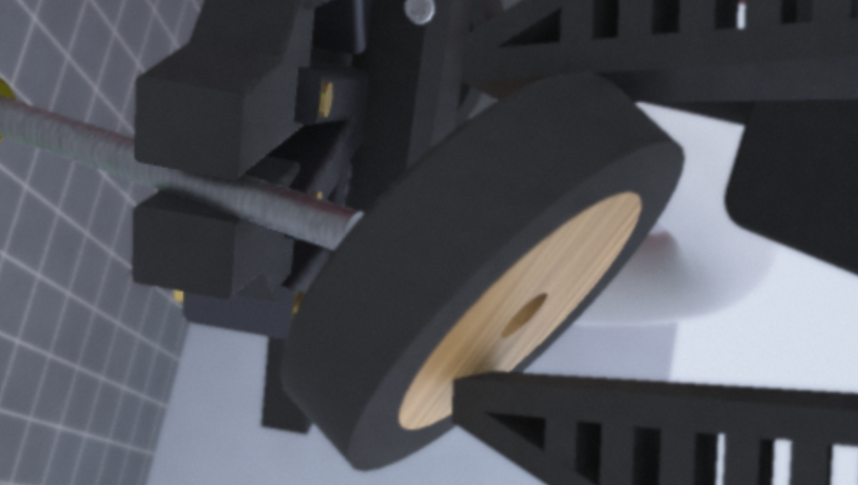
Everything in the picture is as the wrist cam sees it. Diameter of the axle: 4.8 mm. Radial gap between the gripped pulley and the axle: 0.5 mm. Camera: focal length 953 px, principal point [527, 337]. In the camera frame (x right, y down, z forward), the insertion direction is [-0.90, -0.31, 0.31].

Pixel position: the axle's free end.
[356, 233]
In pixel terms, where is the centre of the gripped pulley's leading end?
[454, 244]
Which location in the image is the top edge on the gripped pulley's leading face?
[607, 78]
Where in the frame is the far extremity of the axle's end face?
[366, 237]
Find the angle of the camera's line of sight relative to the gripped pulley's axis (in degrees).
71 deg
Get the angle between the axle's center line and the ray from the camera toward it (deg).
61 deg
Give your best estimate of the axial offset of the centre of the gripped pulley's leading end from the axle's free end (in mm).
14.5 mm
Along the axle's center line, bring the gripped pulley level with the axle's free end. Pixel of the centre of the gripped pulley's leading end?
[325, 202]
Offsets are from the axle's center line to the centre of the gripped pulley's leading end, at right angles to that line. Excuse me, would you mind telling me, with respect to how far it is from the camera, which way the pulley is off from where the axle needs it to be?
Too near the camera
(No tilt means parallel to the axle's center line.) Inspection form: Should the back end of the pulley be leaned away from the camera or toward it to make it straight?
The back end should be leaned 3° toward the camera.
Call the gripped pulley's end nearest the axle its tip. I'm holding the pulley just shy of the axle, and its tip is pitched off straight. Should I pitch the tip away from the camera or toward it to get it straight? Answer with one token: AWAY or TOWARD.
AWAY
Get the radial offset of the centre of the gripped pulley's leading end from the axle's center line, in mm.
7.9 mm
